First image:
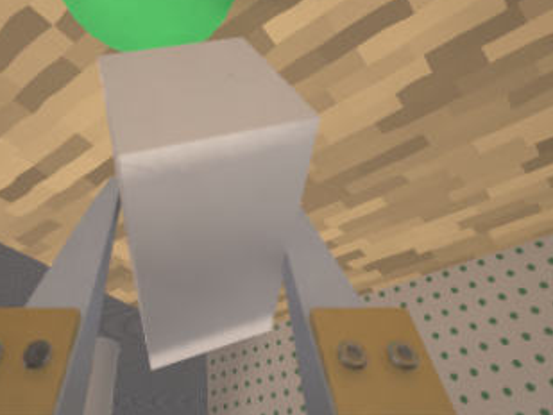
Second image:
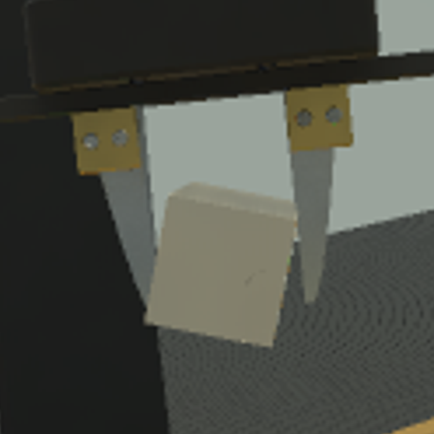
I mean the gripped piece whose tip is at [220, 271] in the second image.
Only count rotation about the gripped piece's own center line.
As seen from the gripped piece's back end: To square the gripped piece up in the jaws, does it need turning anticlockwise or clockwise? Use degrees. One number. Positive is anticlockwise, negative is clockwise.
-17.0
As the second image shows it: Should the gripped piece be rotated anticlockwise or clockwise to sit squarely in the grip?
Anticlockwise
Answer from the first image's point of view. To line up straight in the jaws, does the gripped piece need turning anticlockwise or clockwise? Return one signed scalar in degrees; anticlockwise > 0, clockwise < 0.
-17.0
